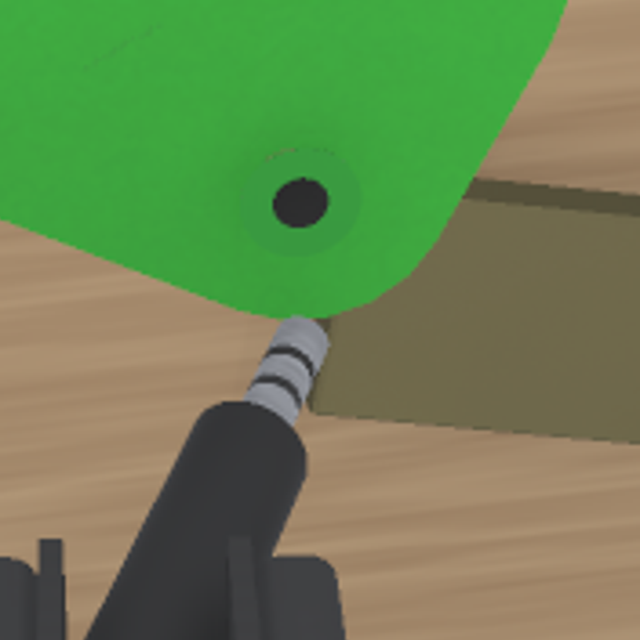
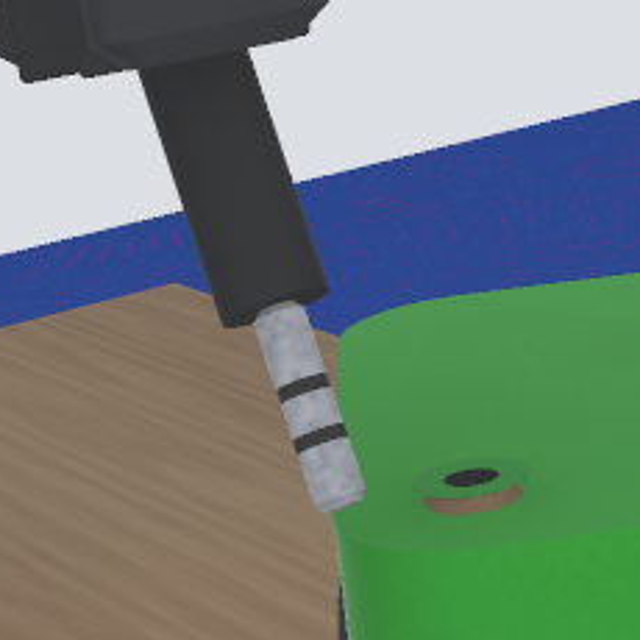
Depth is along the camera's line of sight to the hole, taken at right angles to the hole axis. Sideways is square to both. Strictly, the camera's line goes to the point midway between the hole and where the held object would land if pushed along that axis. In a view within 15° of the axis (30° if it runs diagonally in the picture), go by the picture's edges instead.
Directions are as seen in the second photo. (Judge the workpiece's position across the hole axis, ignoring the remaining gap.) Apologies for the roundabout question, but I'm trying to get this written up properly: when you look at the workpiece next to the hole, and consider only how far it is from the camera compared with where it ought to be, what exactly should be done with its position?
Move it farther from the camera

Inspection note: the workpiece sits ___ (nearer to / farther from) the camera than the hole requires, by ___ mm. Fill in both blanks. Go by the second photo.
Nearer to, 4.4 mm

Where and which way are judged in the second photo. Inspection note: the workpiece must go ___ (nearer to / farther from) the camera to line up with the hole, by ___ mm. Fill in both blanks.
Farther from, 4.4 mm

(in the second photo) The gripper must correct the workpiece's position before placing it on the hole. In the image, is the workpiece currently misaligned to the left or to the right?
To the left

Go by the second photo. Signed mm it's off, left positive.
8.6 mm

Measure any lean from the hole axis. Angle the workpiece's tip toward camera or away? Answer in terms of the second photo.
away

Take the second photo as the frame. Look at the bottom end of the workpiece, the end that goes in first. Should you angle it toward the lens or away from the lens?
away

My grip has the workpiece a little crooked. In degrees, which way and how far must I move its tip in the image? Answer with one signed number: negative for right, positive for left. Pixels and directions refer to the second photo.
12°

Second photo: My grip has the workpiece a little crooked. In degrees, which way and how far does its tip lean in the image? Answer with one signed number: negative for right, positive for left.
-12°

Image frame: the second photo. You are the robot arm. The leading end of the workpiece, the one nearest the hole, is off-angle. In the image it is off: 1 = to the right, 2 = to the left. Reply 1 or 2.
1
